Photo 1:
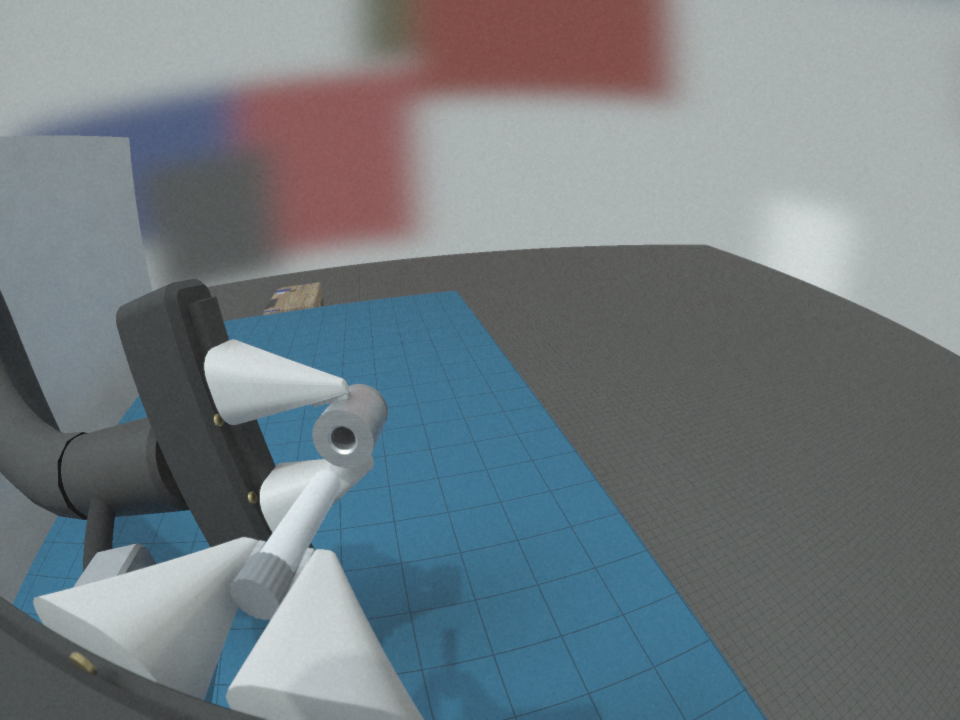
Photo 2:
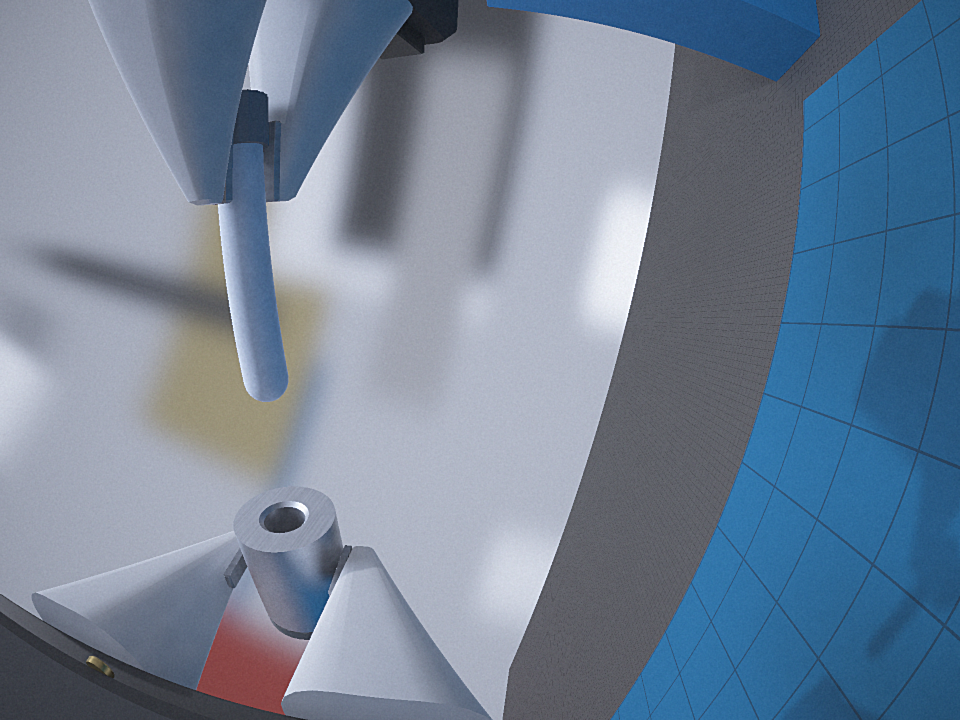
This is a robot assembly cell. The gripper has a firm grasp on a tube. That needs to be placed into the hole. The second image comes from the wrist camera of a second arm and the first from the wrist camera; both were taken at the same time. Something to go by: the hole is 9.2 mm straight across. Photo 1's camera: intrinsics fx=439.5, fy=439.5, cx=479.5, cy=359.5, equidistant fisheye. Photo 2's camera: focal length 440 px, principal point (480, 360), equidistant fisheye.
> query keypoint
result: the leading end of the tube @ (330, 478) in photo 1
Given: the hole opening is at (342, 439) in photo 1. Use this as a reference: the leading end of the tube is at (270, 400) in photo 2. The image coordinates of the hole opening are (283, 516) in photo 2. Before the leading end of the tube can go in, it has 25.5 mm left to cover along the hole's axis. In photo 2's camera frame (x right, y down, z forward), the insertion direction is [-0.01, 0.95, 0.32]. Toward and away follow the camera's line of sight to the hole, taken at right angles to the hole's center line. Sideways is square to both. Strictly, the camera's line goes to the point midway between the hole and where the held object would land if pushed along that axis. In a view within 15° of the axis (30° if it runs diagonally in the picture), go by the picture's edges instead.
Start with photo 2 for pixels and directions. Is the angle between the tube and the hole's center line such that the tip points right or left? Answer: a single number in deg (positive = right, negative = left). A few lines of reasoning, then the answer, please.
Tip at (270, 400)
50 mm back along its center line: (238, 128)
If it were straight, that would be at (250, 124)
The difference has a component of 11.9 px left
At about 5.58 px/mm, that's 11.9 / 5.58 = 2.1 mm
Its rear end leans asin(2.1 / 50) = 2° that way, so its tip points right
Final answer: 2

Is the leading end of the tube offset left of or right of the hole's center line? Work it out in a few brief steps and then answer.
Tip at (270, 400), hole at (283, 516)
Gap along the axis ≈ 25.5 mm
Pushed straight in, it lands at (294, 509)
Its miss has a component of 11.8 px right
Scale that way ≈ 4.56 px/mm
Offset = 11.8 / 4.56 = 2.6 mm
Final answer: Right

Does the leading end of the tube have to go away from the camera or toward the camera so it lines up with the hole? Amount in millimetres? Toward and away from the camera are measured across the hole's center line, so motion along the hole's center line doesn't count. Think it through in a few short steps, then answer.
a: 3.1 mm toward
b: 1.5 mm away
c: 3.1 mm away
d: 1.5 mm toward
Photo 2: tip at (270, 400), hole at (283, 516)
Photo 1: tip at (330, 478), hole at (342, 439)
Let g be the gap along the axis, d the offset away from photo 2's camera, and s the offset to the right in photo 2
s ≈ 2.6 mm
In photo 2 it looks 21.5 mm out along the axis: 0.81 g + 0.59 d - 0.01 s = 21.5
In photo 1 it looks 11.9 mm out along the axis: 0.5 g - 0.84 d + 0.18 s = 11.9
Solving: g = 25.5 mm, d = 1.5 mm
Final answer: d

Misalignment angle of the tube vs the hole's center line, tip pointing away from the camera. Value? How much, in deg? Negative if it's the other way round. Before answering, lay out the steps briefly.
Tip at (270, 400)
50 mm back along its center line: (238, 128)
If it were straight, that would be at (250, 124)
The difference has a component of 3.0 px away from the camera
At about 1.23 px/mm, that's 3.0 / 1.23 = 2.4 mm
Its rear end leans asin(2.4 / 50) = 3° that way, so its tip points toward the camera
Final answer: -3
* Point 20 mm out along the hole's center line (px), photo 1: (325, 466)
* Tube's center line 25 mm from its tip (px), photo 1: (302, 521)
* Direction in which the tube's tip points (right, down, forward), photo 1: [-0.03, -0.19, 0.98]
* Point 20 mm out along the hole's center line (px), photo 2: (263, 432)
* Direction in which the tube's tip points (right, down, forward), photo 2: [0.05, 0.95, 0.30]
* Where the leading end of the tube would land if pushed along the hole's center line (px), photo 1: (350, 442)

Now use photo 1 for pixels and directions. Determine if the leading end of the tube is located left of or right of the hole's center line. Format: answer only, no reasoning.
Right

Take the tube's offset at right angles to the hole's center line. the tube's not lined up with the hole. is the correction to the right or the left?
to the left
